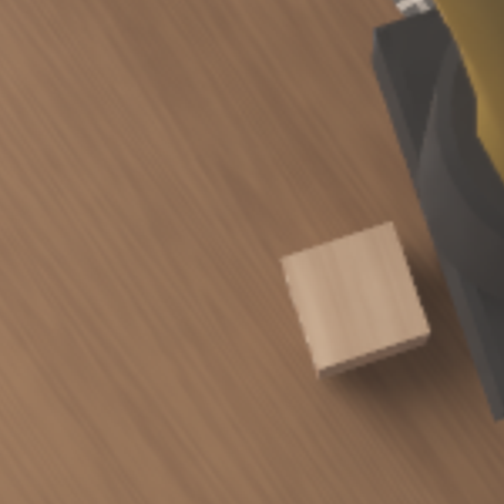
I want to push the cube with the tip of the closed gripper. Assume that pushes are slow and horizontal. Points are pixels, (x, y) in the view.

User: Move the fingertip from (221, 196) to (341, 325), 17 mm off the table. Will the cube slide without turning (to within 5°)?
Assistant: No.
